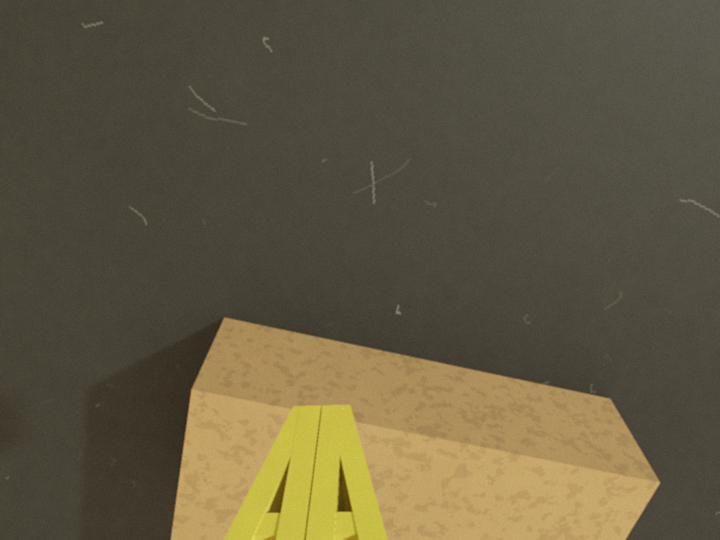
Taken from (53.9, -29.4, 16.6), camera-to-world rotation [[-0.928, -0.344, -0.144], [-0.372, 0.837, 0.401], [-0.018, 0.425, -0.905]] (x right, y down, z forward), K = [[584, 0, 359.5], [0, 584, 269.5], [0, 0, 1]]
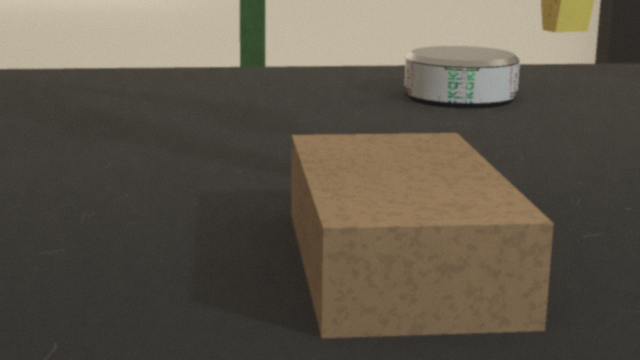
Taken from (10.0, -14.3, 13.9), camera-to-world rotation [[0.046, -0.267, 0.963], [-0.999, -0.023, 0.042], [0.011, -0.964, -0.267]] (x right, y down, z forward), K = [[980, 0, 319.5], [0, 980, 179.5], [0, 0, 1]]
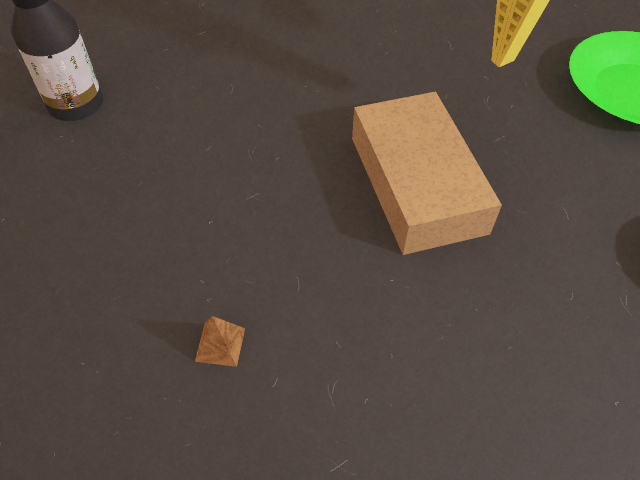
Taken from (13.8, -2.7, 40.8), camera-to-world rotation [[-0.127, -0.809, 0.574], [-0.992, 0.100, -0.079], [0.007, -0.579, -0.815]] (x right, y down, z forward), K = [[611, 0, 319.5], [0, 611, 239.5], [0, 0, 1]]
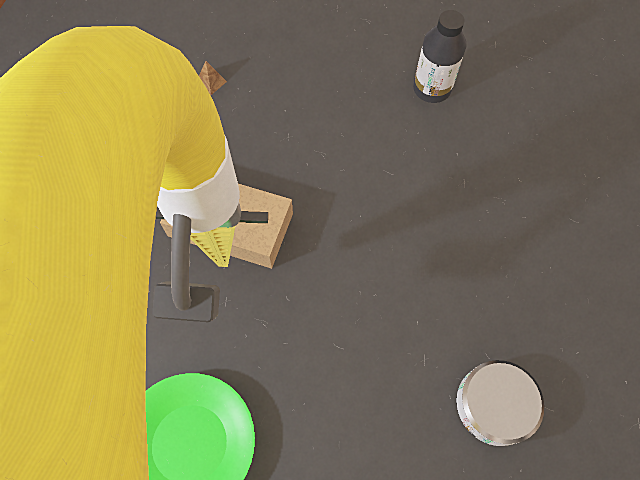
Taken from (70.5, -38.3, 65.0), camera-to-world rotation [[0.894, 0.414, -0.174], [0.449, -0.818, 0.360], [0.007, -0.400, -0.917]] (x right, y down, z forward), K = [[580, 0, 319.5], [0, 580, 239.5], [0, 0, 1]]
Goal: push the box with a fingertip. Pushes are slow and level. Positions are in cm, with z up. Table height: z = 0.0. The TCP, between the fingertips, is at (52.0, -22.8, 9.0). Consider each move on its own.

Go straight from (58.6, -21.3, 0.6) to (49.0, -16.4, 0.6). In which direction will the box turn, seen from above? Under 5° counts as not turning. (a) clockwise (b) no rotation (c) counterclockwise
c

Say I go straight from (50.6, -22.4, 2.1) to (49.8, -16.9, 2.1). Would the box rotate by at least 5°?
Yes.

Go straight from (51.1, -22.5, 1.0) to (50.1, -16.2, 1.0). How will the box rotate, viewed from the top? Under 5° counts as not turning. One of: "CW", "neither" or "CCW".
CCW

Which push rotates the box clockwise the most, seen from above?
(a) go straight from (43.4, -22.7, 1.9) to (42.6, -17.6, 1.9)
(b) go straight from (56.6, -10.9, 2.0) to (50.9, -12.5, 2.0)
(a)

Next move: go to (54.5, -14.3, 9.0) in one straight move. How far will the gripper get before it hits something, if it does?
All the way

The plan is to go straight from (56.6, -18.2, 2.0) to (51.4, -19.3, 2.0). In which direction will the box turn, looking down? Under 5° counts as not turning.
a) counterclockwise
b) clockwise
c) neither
b

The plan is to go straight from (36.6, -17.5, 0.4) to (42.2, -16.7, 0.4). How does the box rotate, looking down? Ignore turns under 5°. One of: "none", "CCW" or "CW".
none

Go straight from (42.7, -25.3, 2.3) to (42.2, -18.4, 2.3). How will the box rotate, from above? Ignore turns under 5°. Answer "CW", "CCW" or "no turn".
CW

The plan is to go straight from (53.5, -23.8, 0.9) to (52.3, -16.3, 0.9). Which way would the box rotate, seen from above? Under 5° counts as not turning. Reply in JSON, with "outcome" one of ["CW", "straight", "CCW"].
{"outcome": "CCW"}

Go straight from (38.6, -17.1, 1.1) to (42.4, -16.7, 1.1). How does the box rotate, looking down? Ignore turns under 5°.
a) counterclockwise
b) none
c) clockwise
b
